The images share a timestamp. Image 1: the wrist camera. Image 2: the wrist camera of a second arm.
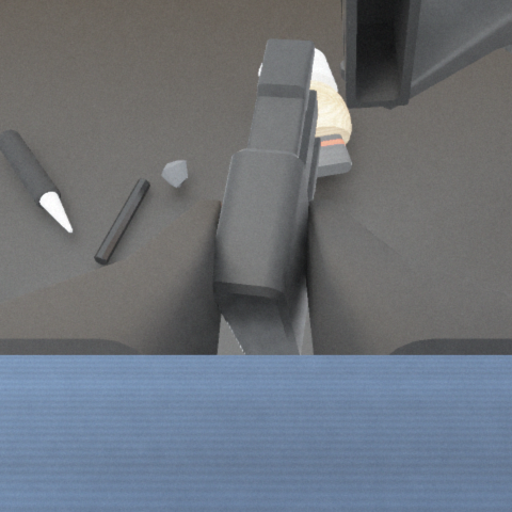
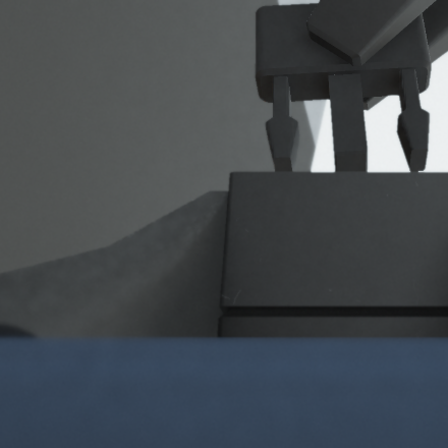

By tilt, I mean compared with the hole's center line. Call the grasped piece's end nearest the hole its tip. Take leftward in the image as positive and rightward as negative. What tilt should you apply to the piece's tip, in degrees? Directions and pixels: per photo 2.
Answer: 4.0°
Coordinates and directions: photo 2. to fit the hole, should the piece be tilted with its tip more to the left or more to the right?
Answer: left
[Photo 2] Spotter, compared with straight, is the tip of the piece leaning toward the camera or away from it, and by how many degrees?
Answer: Toward the camera, 8.5°
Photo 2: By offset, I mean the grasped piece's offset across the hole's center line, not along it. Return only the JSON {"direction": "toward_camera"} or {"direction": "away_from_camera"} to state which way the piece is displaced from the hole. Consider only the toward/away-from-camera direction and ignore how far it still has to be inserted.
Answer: {"direction": "away_from_camera"}
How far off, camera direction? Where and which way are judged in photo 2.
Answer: 15.5 mm too far from the camera.
